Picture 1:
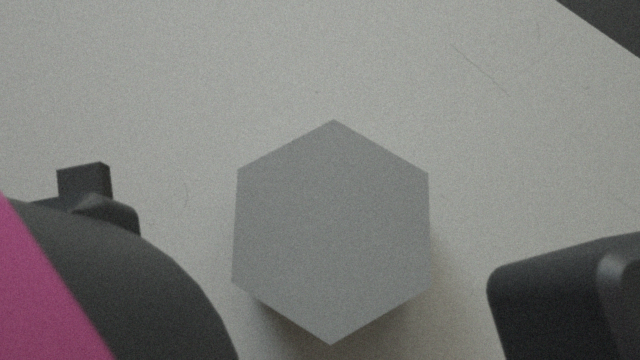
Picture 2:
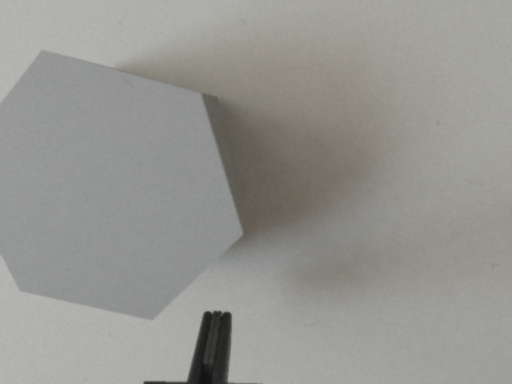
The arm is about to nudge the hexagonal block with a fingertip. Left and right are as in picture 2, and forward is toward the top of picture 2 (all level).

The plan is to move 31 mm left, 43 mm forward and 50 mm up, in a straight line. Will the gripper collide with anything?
Yes

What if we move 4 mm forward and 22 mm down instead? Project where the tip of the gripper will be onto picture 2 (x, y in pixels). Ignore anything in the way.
[222, 288]

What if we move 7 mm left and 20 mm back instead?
[202, 370]

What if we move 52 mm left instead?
[84, 328]
